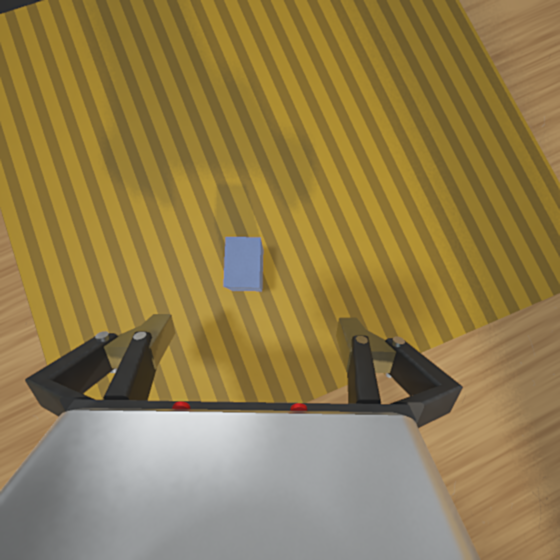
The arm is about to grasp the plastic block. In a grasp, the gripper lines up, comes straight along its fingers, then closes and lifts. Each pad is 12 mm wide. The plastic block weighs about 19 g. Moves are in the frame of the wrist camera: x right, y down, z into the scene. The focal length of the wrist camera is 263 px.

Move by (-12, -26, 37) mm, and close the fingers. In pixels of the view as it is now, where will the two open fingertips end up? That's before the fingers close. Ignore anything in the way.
(178, 272) and (305, 274)

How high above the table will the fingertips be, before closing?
26 mm

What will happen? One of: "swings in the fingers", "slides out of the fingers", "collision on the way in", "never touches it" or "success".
success

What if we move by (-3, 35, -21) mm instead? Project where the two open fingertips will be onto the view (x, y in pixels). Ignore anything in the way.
(144, 420) and (340, 423)

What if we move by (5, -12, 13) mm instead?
(192, 297) and (340, 300)
